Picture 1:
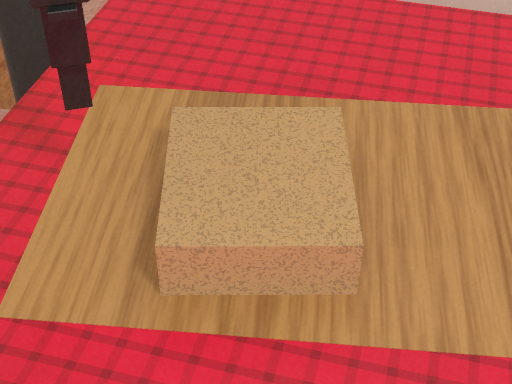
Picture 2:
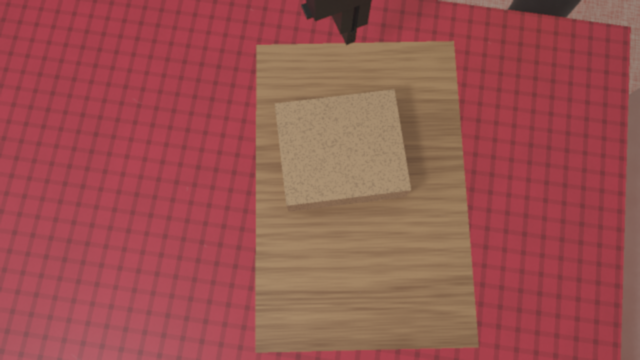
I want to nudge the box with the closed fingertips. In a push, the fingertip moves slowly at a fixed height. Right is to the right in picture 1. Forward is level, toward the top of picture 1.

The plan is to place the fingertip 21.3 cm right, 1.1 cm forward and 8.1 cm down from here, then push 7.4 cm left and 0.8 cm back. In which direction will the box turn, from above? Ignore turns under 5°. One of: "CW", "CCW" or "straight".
CCW
